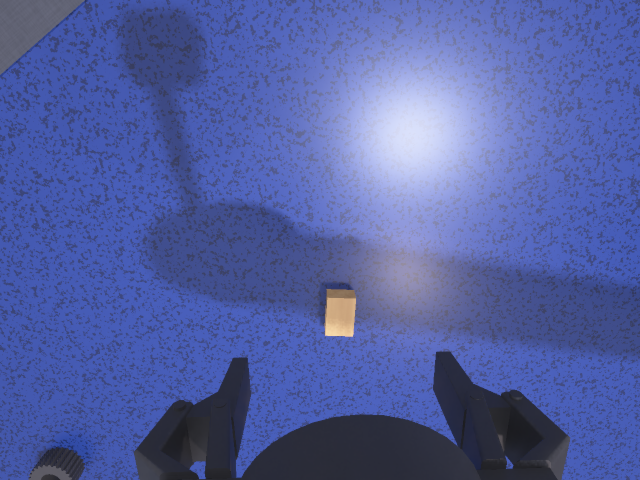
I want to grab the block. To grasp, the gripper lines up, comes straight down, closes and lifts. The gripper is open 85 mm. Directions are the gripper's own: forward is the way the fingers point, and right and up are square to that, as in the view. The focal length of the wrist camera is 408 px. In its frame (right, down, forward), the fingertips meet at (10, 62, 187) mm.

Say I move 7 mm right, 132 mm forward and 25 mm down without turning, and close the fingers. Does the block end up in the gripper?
Yes.

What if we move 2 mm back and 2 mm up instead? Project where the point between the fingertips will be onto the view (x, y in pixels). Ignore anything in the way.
(342, 373)

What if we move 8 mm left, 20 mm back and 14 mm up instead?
(325, 376)

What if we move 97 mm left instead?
(129, 380)

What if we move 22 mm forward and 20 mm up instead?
(338, 311)
